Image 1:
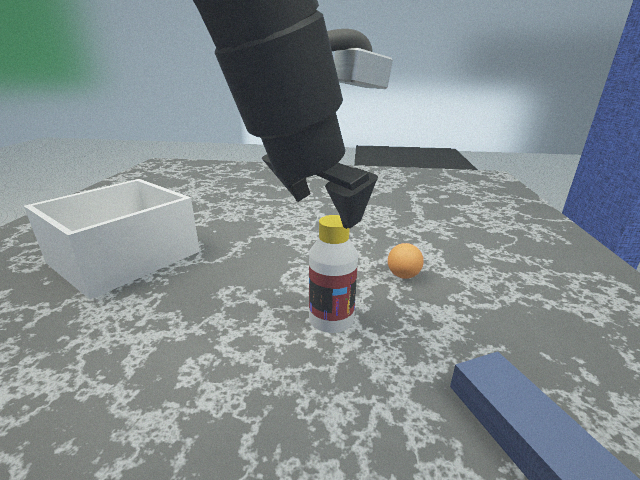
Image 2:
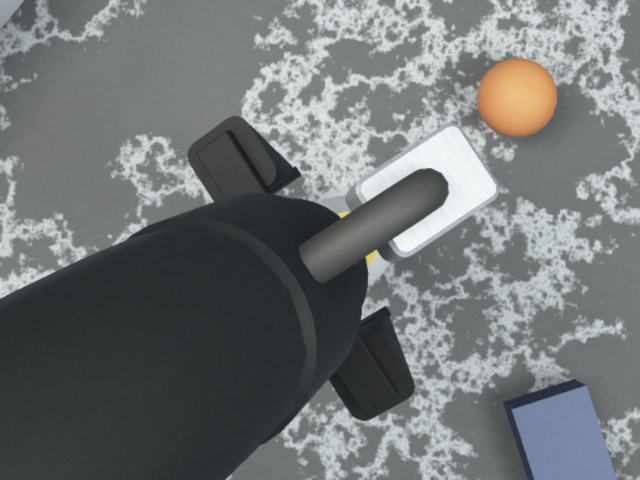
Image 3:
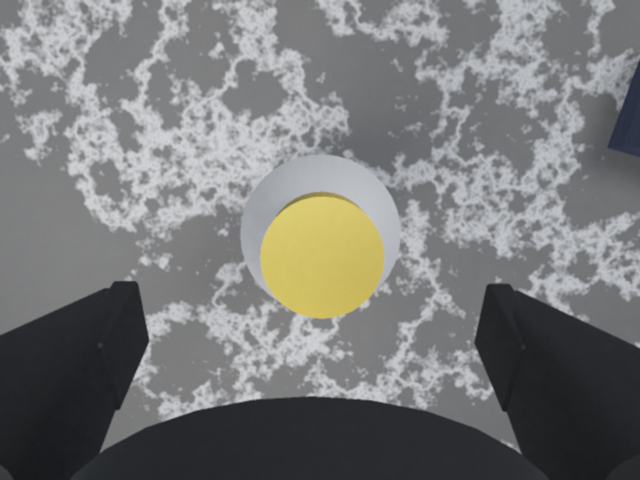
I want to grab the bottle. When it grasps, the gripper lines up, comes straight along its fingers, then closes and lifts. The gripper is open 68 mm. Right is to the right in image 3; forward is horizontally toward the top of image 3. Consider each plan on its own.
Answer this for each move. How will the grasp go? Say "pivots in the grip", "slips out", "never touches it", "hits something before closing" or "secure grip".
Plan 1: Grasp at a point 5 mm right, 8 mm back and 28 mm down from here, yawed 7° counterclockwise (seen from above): slips out
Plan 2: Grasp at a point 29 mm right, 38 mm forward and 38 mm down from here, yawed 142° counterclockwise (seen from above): never touches it
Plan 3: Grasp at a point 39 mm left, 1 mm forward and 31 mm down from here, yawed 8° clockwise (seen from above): hits something before closing
